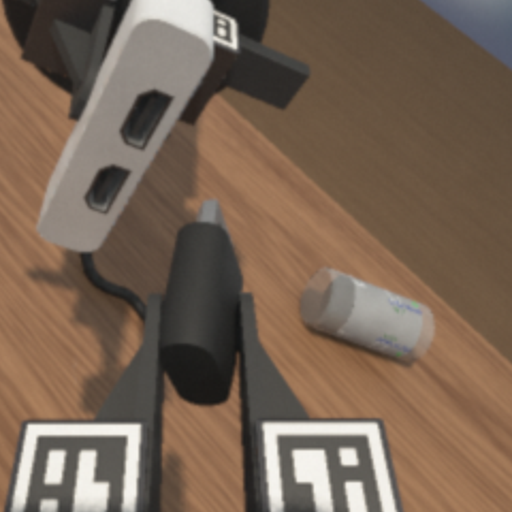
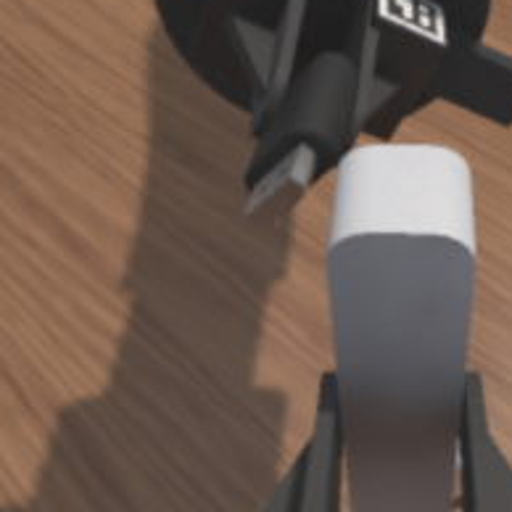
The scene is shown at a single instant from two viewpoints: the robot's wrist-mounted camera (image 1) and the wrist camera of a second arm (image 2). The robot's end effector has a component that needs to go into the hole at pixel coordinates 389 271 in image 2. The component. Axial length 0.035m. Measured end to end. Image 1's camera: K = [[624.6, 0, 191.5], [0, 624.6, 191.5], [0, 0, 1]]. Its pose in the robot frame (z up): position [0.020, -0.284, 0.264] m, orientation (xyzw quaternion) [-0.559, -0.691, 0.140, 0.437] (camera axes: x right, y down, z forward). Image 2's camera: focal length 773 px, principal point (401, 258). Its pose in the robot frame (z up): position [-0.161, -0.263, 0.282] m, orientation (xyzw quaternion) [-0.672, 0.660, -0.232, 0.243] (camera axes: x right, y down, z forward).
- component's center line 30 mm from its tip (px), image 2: (313, 102)
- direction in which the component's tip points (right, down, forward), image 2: [-0.13, 0.71, -0.69]
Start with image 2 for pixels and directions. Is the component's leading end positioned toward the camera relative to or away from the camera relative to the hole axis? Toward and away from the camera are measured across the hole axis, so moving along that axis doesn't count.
away
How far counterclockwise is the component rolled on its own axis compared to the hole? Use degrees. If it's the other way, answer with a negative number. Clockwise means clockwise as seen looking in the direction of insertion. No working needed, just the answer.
42
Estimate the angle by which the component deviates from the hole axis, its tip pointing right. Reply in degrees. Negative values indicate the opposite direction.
-6
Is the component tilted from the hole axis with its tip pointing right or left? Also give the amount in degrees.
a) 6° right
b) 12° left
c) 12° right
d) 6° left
d
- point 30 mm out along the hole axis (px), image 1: (129, 222)
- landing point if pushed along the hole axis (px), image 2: (260, 288)
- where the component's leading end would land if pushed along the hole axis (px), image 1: (215, 163)
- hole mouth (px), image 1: (143, 119)
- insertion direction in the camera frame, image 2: [-0.02, 0.72, -0.69]
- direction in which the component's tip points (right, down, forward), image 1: [0.13, -0.67, 0.74]
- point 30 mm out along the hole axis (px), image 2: (394, 145)
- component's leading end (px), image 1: (215, 224)
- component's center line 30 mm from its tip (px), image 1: (198, 348)
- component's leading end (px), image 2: (276, 205)
